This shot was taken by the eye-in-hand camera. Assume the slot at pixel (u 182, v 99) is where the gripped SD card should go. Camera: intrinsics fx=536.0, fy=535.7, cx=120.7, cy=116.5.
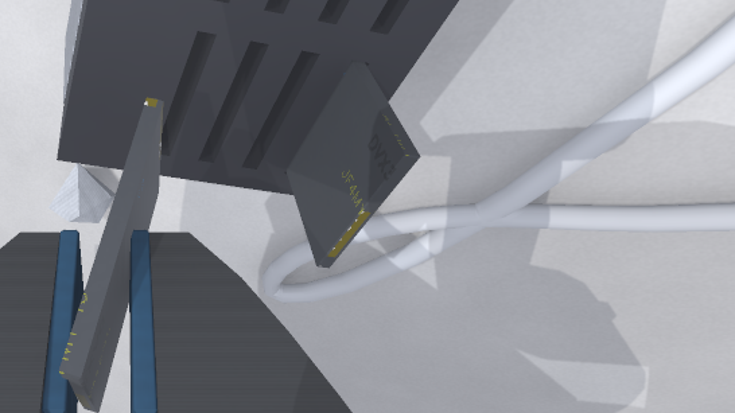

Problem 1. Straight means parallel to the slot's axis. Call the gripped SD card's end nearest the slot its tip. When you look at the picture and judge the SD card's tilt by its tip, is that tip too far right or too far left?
The tip is too far right.
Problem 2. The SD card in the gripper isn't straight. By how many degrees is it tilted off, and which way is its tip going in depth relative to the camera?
12°, tip toward the camera
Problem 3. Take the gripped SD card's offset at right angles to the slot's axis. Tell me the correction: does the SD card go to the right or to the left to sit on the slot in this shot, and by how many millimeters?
To the right, 4.9 millimeters
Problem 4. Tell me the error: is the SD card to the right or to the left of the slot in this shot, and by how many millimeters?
To the left, 4.9 millimeters
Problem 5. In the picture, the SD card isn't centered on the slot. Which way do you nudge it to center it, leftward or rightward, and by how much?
Rightward, 4.9 mm
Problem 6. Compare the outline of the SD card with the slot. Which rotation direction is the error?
Counterclockwise
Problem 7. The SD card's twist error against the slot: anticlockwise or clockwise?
The twist error is anticlockwise.
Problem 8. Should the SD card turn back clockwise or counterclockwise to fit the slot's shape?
clockwise
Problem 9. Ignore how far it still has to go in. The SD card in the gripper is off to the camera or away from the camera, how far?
To the camera, 0.7 mm.
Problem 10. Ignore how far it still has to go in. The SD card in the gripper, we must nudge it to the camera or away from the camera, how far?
Away from the camera, 0.7 mm.
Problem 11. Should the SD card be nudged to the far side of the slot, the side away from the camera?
Yes
